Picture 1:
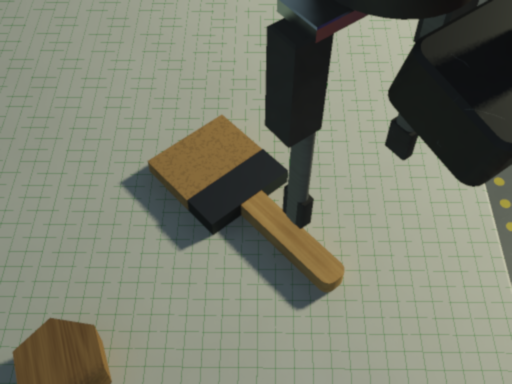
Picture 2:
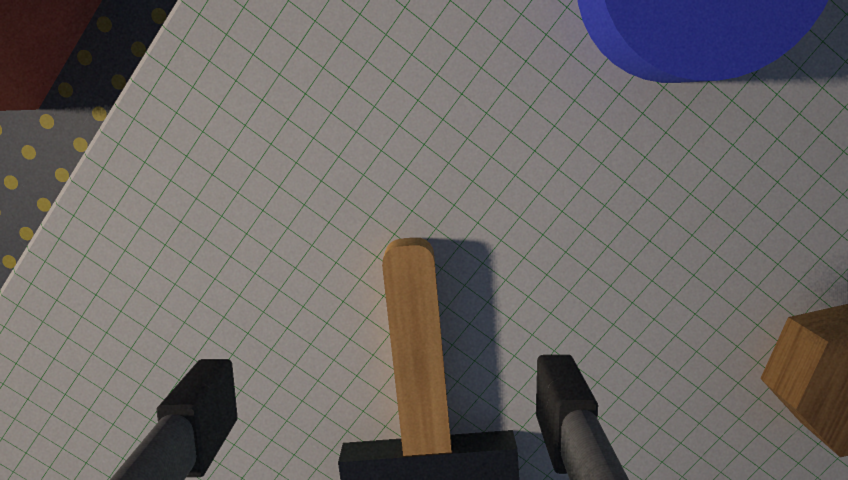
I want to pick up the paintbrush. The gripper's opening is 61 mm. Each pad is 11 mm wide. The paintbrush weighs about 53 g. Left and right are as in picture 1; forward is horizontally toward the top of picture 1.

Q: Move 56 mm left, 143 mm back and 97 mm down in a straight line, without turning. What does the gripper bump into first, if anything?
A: The cylinder
